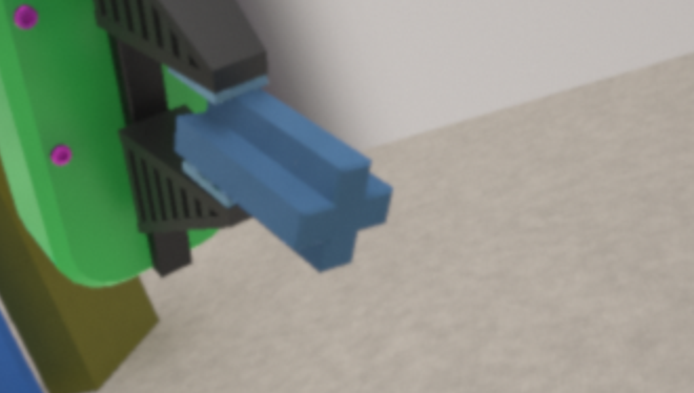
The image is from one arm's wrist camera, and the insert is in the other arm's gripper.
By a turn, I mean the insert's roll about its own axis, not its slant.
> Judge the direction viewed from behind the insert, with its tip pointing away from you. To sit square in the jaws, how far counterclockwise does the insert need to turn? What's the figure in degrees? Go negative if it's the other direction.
-13
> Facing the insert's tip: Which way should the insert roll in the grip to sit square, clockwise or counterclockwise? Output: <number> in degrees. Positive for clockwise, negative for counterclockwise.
-13
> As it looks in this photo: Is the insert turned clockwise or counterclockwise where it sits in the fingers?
Clockwise
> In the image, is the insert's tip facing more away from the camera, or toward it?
Toward
